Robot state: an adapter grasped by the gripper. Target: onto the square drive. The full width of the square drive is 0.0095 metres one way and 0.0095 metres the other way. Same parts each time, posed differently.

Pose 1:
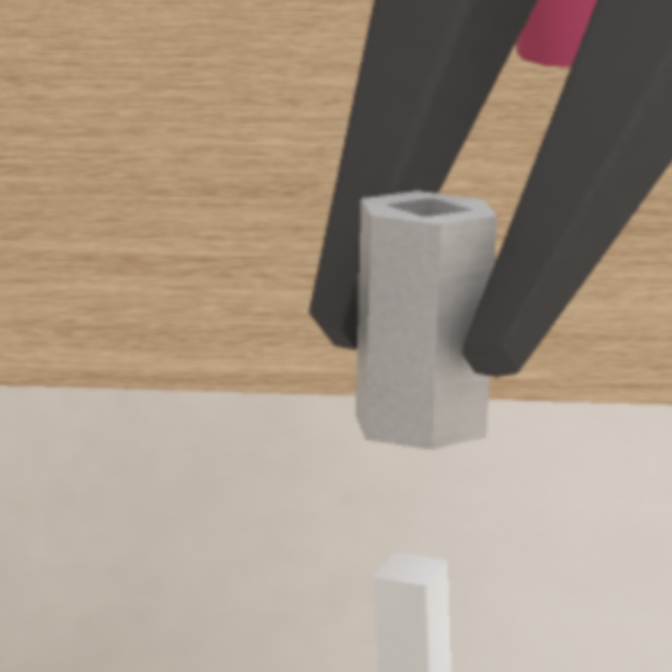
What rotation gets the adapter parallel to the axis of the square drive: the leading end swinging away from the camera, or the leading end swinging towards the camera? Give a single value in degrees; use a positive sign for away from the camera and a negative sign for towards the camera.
5
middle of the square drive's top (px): (410, 568)

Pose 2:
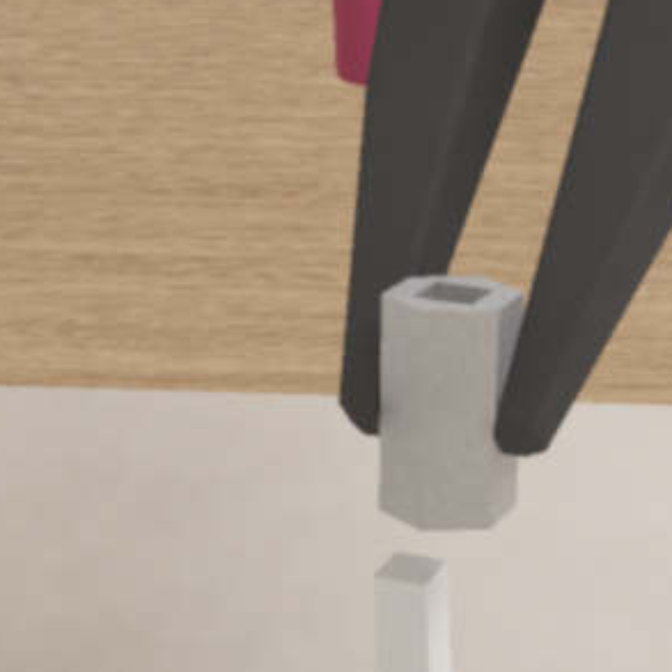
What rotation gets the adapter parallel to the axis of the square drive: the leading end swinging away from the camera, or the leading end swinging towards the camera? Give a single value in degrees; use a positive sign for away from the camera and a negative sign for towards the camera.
4
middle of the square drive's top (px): (410, 568)

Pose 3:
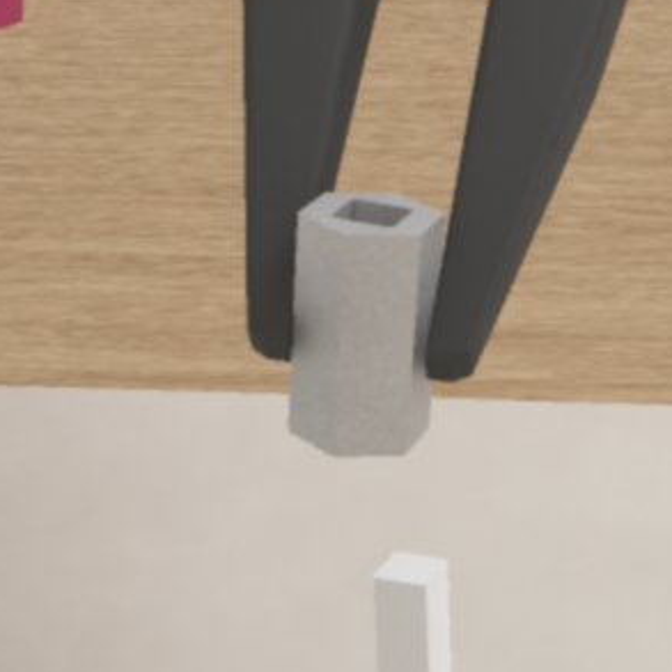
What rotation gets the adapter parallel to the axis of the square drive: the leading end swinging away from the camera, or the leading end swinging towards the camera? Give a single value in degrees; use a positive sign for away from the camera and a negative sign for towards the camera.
-1
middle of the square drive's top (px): (410, 568)

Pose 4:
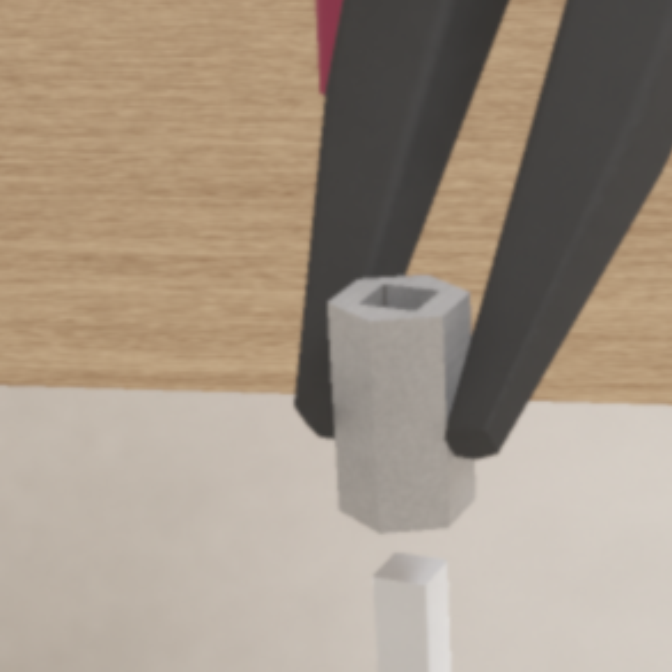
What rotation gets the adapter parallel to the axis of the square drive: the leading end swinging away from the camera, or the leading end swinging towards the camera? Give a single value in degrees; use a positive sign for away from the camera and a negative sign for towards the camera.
0
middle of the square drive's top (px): (410, 568)

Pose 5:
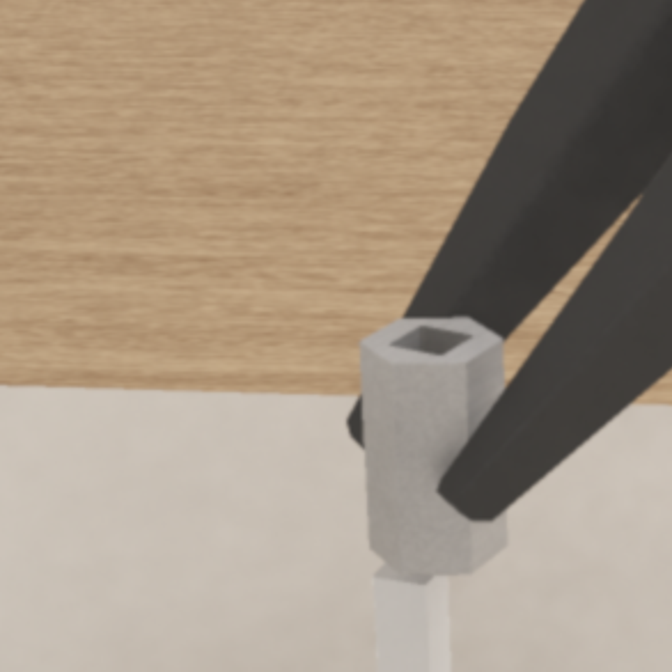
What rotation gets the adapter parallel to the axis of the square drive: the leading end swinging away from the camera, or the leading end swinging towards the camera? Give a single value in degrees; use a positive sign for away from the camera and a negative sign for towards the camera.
0
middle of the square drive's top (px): (410, 568)

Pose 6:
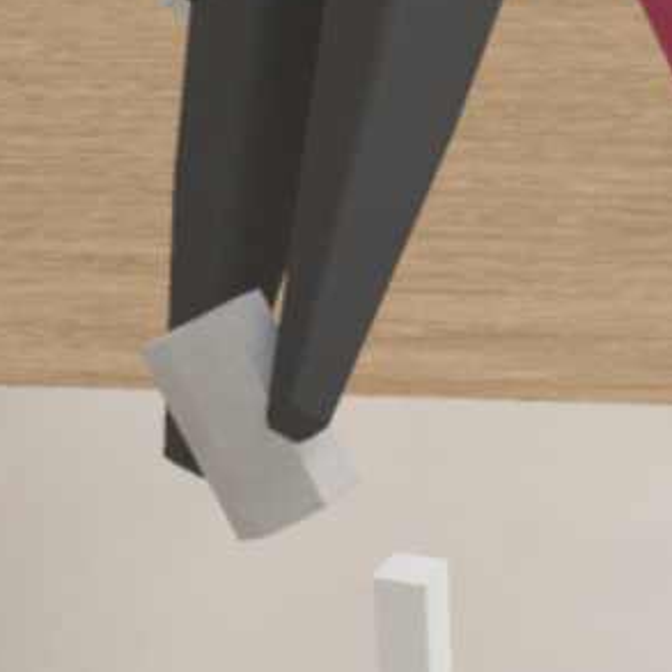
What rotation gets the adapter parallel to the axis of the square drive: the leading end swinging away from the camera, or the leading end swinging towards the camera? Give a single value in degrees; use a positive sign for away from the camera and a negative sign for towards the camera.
16
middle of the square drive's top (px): (410, 568)

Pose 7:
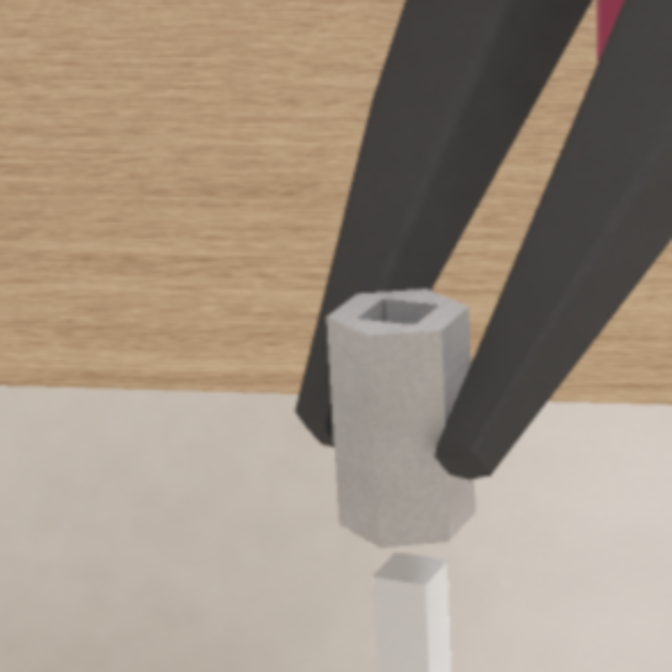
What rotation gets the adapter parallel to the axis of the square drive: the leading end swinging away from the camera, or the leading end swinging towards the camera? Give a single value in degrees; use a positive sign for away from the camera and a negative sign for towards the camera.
1
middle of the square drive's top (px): (410, 568)

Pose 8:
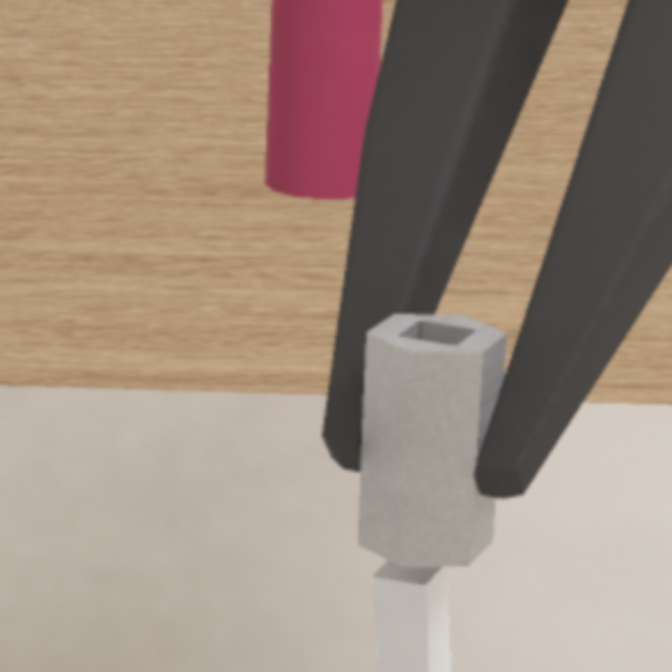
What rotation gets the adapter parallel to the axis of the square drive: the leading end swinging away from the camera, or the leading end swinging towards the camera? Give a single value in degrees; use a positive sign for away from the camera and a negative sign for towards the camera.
3
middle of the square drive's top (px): (410, 568)
